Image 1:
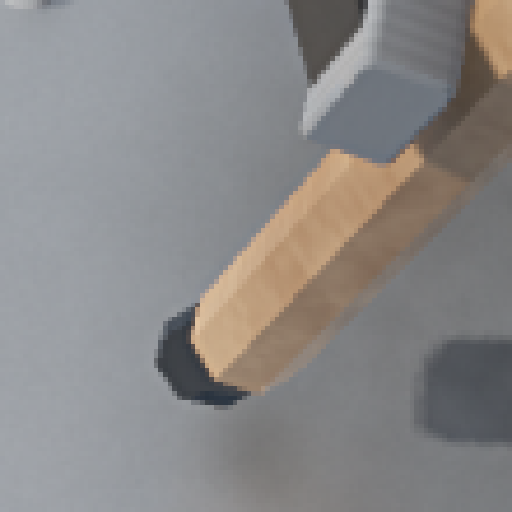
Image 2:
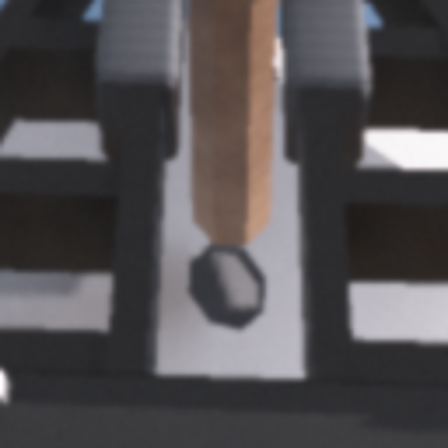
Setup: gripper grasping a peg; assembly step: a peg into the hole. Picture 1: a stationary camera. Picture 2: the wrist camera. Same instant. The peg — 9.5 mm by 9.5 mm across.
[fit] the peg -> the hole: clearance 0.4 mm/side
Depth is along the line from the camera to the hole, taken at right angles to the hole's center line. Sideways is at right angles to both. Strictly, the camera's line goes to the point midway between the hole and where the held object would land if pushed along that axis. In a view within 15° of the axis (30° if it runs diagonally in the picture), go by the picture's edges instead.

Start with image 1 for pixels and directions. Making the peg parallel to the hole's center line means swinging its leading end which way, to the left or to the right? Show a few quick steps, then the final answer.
Leading end at [245, 339]
50 mm back along its center line: [482, 88]
If it were straight, that would be at [247, 16]
The difference has a component of 234.7 px to the right
At about 14.07 px/mm, that's 234.7 / 14.07 = 16.7 mm
Its tail end leans asin(16.7 / 50) = 20° that way, so its leading end points to the left
Final answer: right

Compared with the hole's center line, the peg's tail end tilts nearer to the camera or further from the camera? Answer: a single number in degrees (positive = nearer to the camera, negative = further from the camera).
+5

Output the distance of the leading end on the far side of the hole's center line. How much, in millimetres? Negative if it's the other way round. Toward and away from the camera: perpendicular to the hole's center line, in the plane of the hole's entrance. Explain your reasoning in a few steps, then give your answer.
Image 1: leading end at [245, 339], hole at [214, 353]
Image 2: leading end at [231, 208], hole at [227, 284]
Let g be the gap along the axis, d the offset away from image 1's camera, and s the offset to the right in image 1
s ≈ 2.7 mm
In image 1 it looks 1.1 mm out along the axis: 0.45 g + 0.89 d - 0.01 s = 1.1
In image 2 it looks 6.5 mm out along the axis: 0.54 g - 0.59 d - 0.61 s = 6.5
Solving: g = 10.6 mm, d = -4.1 mm
Final answer: -4.1
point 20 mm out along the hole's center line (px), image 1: [213, 244]
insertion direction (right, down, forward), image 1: [0.00, 0.51, 0.86]
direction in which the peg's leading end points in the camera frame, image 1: [-0.34, 0.40, 0.85]
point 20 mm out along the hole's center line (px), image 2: [285, 204]
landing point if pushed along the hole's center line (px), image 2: [202, 249]
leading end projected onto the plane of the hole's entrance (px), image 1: [245, 394]
